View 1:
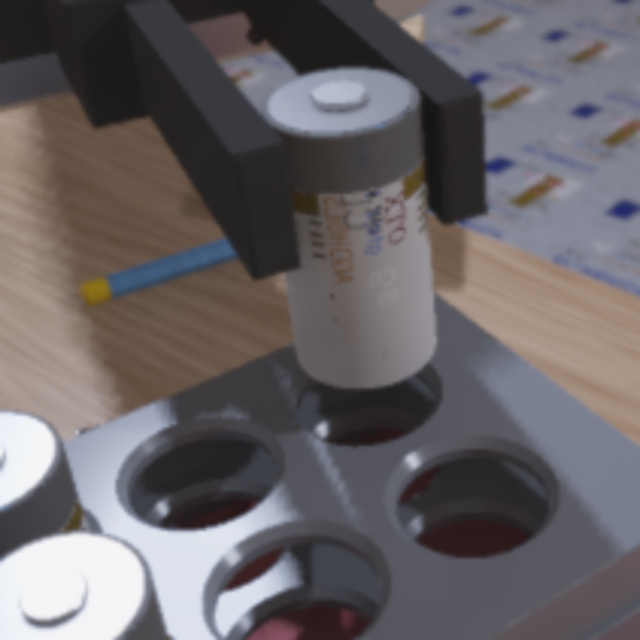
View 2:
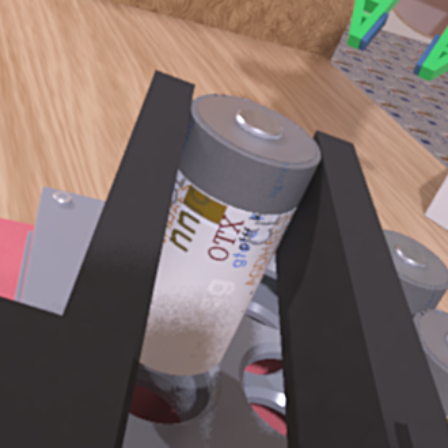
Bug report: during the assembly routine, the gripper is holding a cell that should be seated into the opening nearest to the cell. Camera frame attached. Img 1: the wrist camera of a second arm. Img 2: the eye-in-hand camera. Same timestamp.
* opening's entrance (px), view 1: (364, 394)
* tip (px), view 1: (366, 346)
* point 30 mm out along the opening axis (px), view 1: (349, 261)
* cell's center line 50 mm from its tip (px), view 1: (339, 99)
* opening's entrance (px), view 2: (157, 367)
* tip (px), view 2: (167, 328)
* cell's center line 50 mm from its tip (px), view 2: (257, 127)
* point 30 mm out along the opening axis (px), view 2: (206, 259)
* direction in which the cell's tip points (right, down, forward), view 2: [-0.37, 0.85, 0.36]
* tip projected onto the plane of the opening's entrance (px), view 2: (151, 365)
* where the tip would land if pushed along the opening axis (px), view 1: (371, 391)
